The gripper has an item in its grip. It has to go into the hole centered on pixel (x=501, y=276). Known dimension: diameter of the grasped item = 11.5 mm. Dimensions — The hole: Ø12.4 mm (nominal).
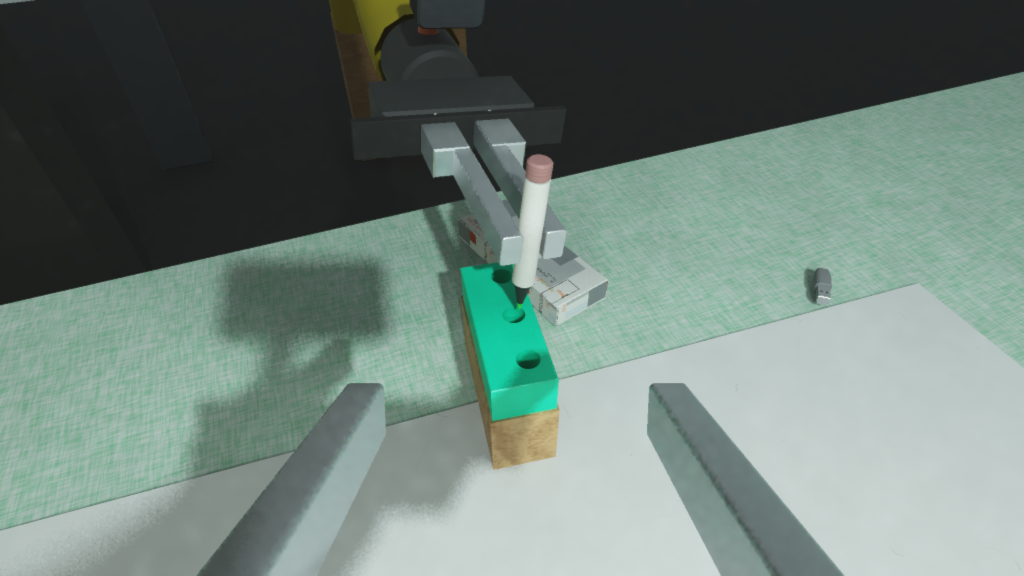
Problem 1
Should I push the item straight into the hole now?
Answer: No. Tilt the item's tail end 6 deg left, pivoting on its lower end. Shift the item 9.4 mm left and 31.1 mm away from the camera. Then push it straight in.
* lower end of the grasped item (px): [519, 308]
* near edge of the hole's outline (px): [501, 283]
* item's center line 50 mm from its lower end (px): [530, 232]
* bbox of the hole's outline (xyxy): [490, 269, 512, 283]
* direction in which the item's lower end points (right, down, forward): [-0.10, 0.75, 0.66]
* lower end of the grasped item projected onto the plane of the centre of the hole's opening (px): [519, 314]
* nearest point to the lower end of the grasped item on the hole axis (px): [501, 270]
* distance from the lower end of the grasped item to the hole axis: 32.5 mm
